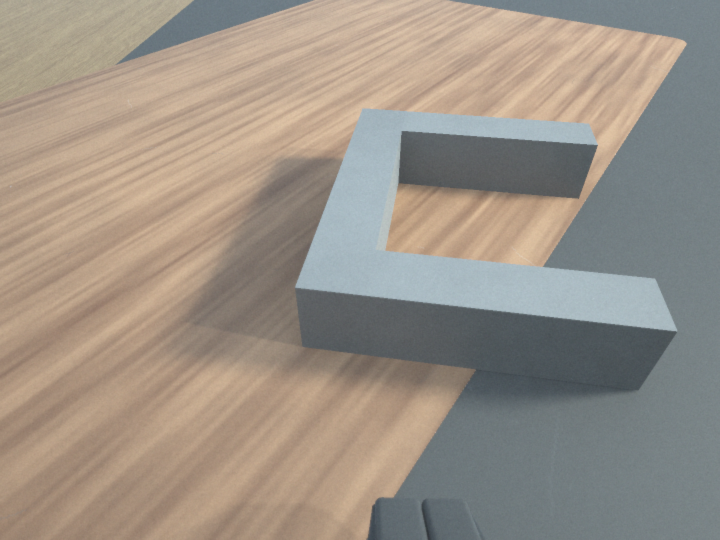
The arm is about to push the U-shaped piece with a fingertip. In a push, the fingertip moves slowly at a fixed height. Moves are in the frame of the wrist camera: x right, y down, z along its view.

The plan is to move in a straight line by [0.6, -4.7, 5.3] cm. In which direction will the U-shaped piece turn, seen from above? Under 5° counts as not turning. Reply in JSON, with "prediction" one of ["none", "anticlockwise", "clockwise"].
{"prediction": "none"}

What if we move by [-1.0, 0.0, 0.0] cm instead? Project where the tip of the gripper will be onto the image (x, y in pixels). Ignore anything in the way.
[366, 535]

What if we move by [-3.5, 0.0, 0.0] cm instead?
[223, 533]
